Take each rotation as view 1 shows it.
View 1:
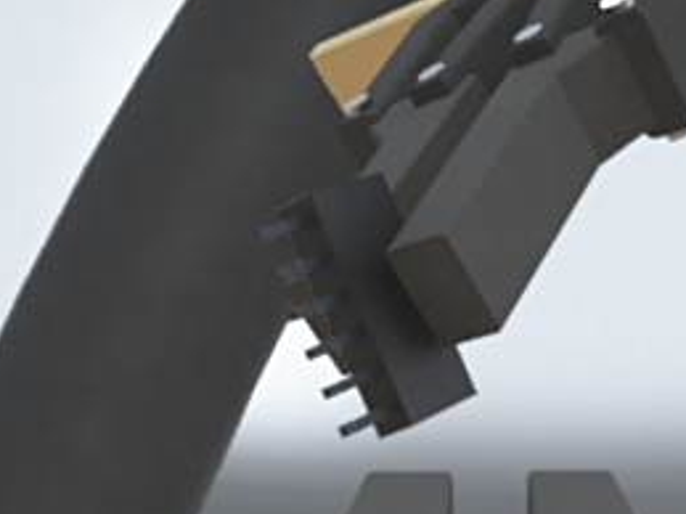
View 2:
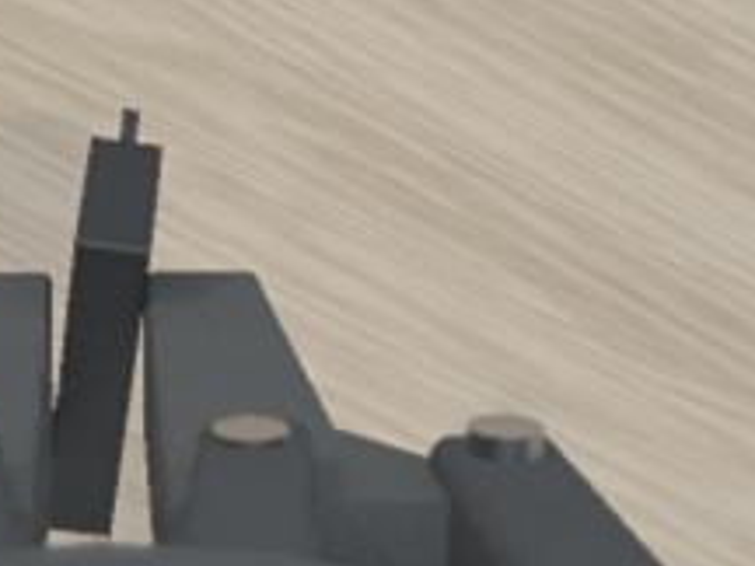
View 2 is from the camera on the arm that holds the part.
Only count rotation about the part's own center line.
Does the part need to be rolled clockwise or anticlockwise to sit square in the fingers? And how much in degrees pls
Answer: Clockwise, 6 deg
